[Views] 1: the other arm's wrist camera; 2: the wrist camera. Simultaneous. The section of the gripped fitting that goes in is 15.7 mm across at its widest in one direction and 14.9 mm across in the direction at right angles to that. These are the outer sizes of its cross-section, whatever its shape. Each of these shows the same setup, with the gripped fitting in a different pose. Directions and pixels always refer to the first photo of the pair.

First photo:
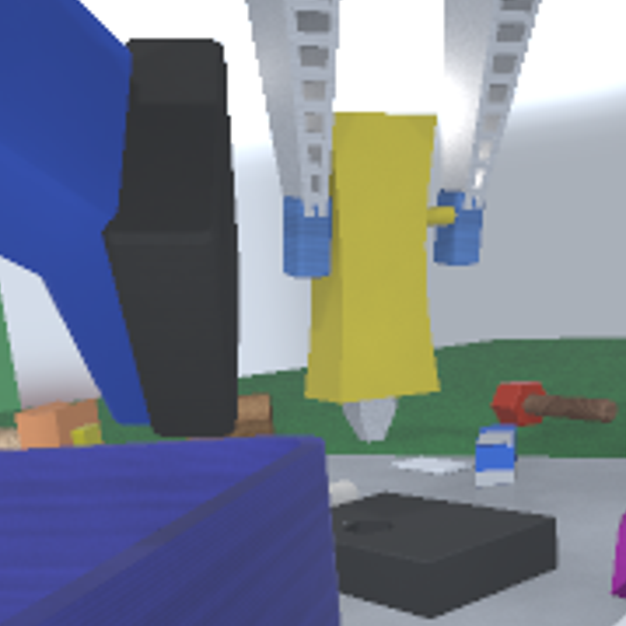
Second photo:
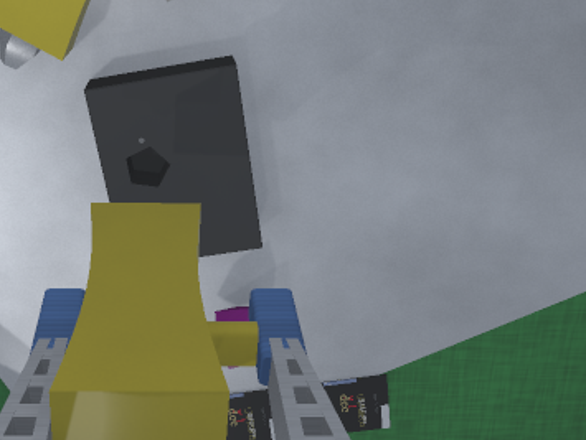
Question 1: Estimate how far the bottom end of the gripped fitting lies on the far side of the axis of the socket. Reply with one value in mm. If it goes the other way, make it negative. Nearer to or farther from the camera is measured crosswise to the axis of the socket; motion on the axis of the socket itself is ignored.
-3
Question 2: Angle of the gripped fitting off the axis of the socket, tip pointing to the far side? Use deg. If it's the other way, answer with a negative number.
1
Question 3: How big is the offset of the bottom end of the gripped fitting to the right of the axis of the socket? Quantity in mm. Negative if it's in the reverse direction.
3
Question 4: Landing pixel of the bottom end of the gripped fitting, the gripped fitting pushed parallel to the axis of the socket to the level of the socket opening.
[379, 528]

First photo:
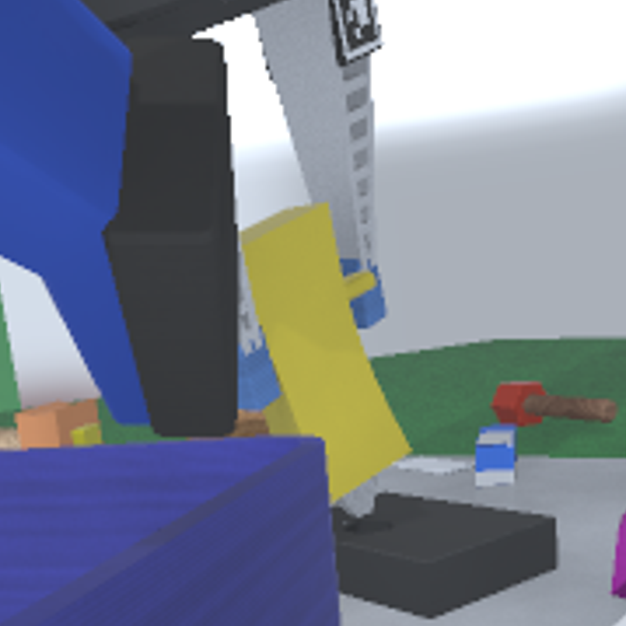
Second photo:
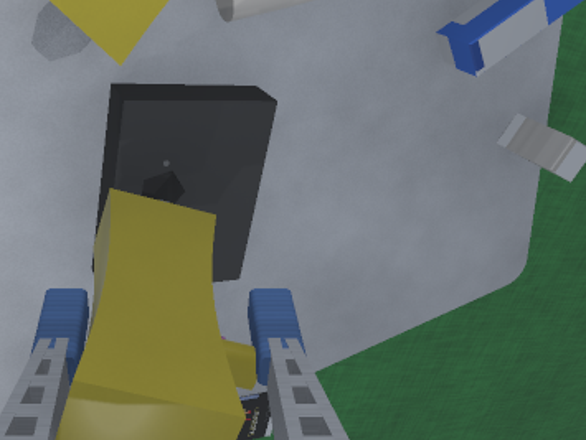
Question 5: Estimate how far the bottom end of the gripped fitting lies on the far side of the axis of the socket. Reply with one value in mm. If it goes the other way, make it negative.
-4
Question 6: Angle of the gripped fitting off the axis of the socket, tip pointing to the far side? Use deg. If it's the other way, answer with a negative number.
14
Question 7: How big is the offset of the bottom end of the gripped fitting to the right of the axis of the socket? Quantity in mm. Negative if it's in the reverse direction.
-2
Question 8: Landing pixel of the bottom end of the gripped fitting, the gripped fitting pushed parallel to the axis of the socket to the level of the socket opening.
[364, 531]

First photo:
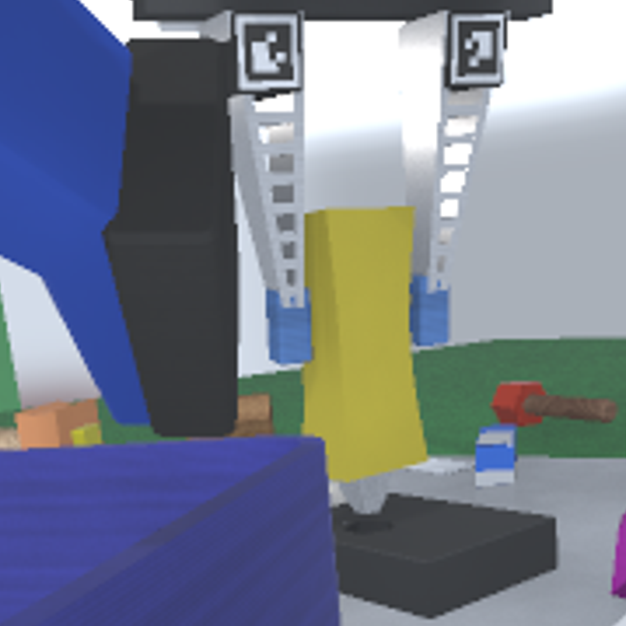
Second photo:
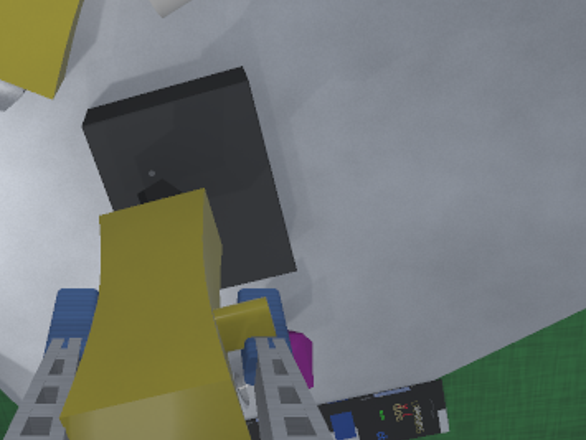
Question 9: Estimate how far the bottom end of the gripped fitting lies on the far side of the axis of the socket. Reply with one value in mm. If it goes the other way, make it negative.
0
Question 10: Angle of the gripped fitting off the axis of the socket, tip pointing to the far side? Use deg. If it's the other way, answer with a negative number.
0
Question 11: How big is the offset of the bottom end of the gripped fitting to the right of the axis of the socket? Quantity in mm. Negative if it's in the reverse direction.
0
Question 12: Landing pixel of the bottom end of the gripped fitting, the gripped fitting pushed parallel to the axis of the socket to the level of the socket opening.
[369, 526]
